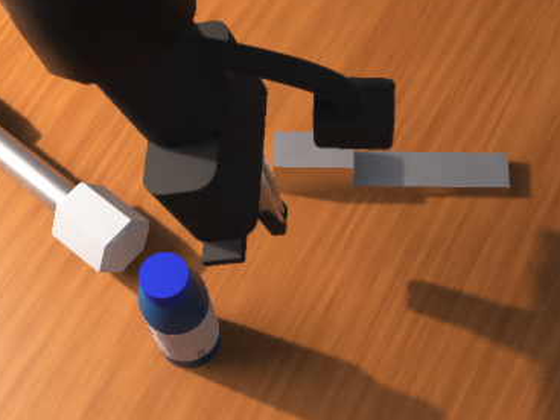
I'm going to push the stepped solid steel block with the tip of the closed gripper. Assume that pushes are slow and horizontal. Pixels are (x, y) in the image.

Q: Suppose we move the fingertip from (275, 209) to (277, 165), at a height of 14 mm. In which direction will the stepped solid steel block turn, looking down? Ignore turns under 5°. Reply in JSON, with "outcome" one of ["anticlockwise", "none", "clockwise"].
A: {"outcome": "clockwise"}
